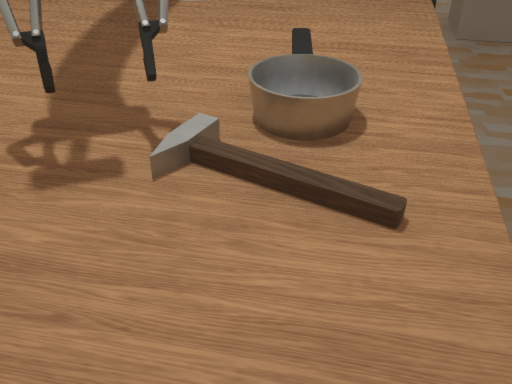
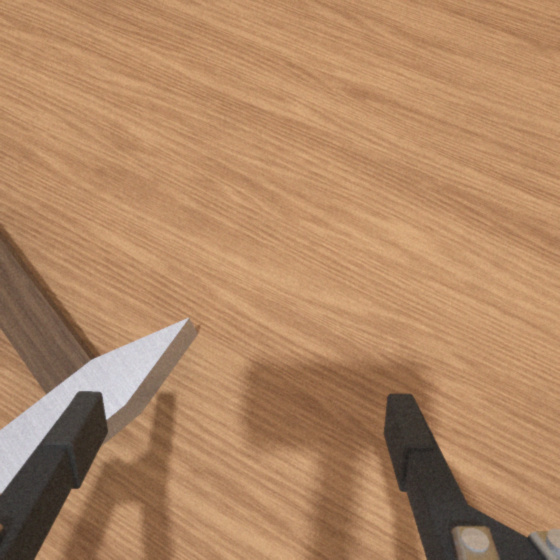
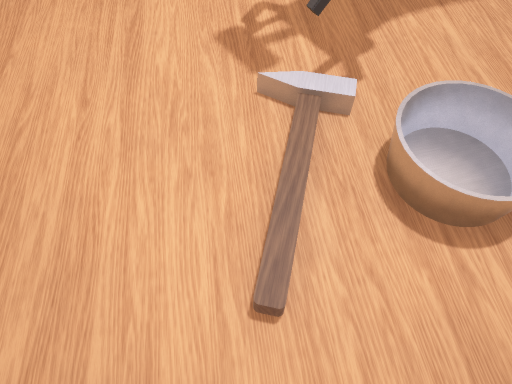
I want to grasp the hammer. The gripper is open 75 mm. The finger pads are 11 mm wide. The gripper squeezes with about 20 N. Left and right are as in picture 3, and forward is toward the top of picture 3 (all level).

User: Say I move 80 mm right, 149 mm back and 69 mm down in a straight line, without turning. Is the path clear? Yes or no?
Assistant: No
